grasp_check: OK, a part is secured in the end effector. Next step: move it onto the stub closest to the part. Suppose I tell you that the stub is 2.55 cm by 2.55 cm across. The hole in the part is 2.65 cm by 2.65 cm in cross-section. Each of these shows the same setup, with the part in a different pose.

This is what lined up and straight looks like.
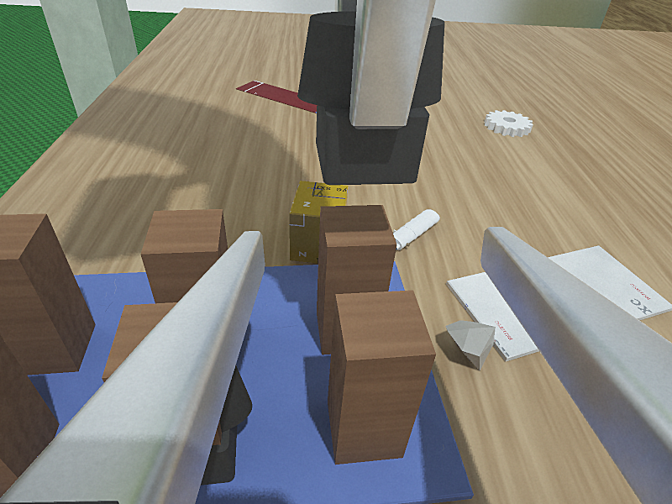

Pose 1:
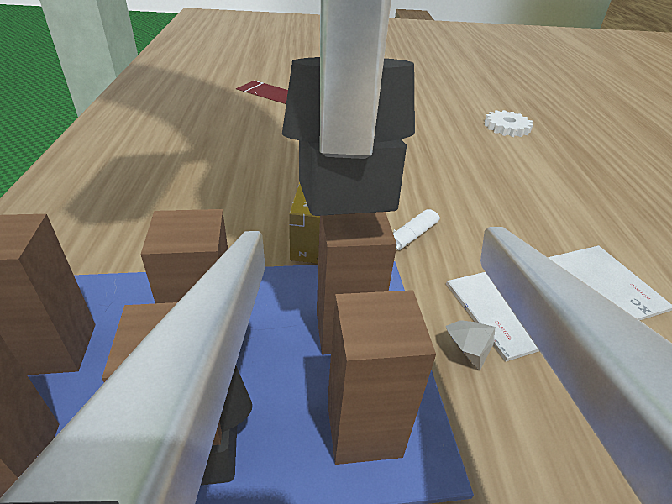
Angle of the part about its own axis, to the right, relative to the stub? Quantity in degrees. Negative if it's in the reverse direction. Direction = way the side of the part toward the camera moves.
+4.5
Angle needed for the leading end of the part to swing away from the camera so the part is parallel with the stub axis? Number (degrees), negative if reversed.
+7.3
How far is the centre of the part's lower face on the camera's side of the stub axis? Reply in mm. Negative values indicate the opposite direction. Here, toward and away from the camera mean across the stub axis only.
+1.3
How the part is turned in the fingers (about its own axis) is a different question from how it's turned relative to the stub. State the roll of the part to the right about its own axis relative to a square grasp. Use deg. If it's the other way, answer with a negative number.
+13.2
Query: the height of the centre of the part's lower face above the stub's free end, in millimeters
14.1

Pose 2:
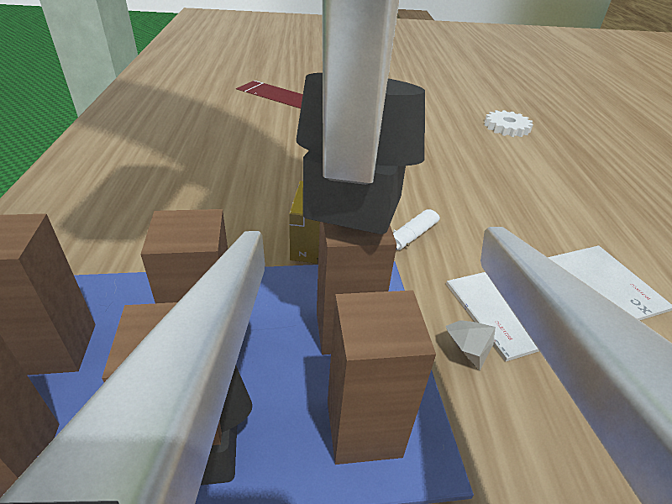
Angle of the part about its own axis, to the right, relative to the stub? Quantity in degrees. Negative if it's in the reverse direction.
-24.6
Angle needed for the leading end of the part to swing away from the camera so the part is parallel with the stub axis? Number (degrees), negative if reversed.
+3.2
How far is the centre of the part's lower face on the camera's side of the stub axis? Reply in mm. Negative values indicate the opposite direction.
-0.8
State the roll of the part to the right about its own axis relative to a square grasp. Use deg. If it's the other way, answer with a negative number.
-9.5
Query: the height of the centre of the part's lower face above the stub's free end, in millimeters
8.1

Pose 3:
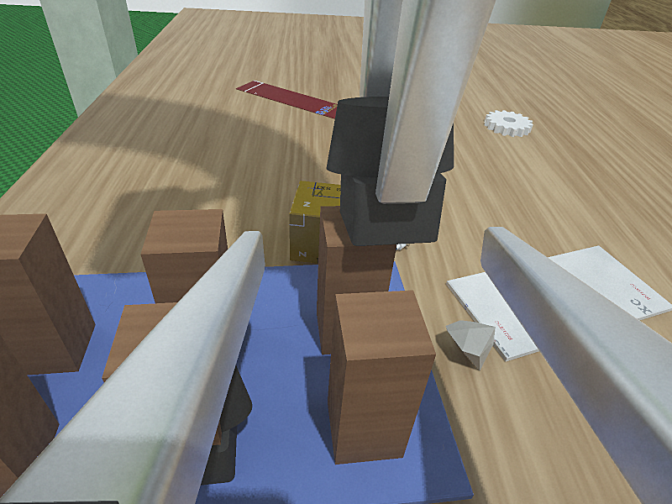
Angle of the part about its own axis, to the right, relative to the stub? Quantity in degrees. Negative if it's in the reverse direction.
+0.9
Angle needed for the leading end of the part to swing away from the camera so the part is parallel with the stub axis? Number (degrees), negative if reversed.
+10.7
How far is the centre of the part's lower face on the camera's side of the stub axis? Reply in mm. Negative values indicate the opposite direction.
+2.4
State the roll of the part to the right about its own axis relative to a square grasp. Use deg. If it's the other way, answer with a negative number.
0.0
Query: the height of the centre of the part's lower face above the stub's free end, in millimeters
3.1

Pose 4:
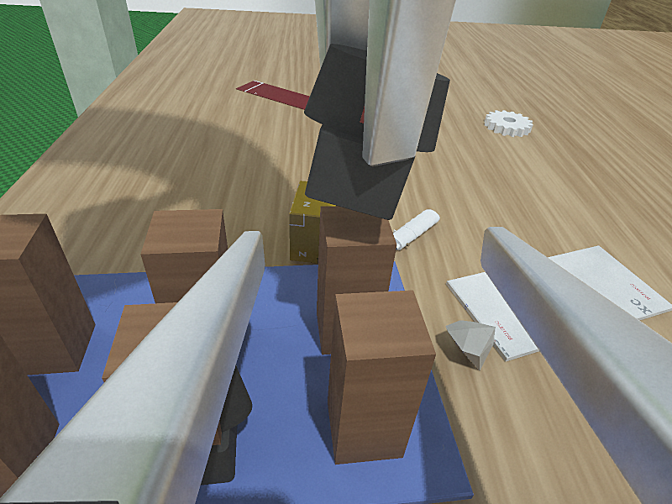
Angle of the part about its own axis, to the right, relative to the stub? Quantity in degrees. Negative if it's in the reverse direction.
-14.7
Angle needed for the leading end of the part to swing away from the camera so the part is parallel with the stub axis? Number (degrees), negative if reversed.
+7.6
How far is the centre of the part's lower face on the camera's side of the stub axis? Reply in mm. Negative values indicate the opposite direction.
+1.0
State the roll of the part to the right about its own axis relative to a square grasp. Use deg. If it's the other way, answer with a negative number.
-28.4
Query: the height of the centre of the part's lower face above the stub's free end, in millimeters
15.6

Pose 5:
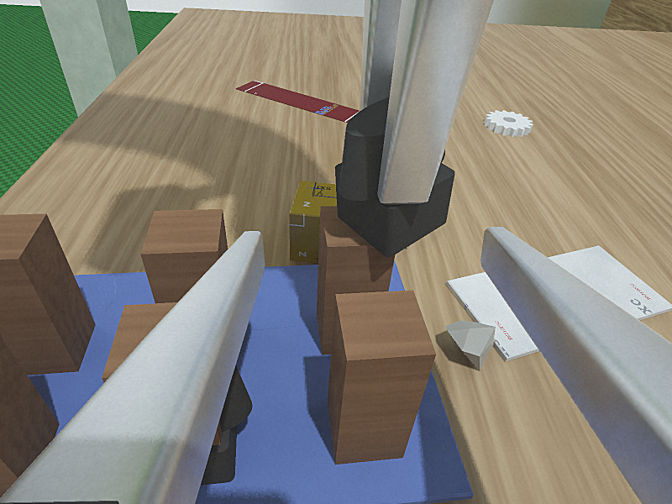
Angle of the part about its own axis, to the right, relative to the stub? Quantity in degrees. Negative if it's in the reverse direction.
+30.2
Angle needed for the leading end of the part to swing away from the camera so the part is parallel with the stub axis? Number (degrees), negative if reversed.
-6.7
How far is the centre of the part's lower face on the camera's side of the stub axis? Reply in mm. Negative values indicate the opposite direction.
-3.2
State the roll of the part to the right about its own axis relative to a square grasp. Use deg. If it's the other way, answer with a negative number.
+29.9
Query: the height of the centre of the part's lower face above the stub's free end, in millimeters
2.5
